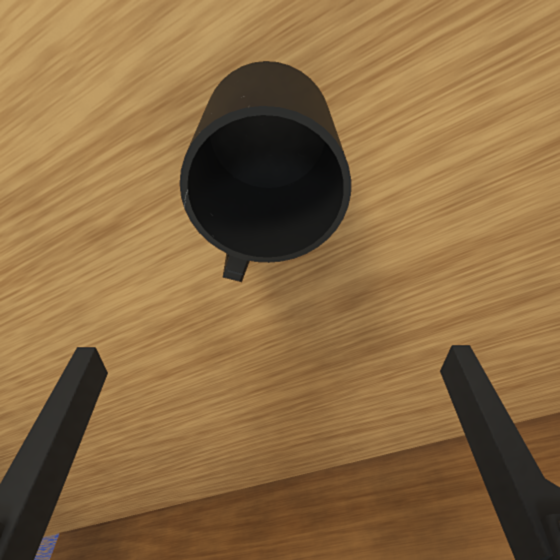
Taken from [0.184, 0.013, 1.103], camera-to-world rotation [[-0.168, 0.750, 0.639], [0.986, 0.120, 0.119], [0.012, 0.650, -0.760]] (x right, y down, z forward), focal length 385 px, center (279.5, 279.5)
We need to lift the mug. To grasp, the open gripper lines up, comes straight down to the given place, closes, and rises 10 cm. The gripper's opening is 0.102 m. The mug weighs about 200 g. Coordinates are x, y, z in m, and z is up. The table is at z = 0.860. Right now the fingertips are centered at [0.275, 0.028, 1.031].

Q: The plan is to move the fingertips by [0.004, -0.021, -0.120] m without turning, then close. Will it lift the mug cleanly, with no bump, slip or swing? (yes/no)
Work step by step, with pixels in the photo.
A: Open fingertips: [137, 179] and [328, 179]
Their height above the table: 0.051 m
Way in: a finger hits the mug at [334, 218].
Answer: no
